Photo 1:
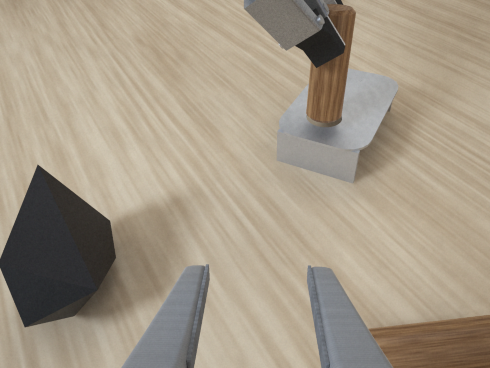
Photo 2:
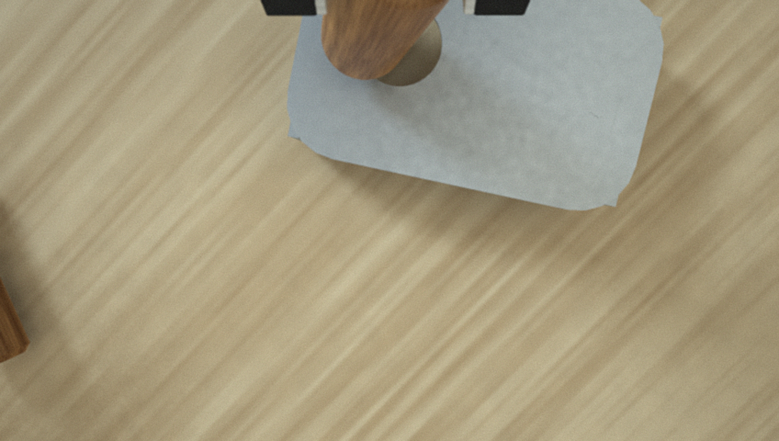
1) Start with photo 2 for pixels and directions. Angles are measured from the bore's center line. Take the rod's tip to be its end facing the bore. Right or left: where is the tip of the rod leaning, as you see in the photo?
left
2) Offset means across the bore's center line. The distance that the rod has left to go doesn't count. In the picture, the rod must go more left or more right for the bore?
More right
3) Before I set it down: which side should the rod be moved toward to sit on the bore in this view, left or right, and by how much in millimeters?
Right, 9.3 millimeters
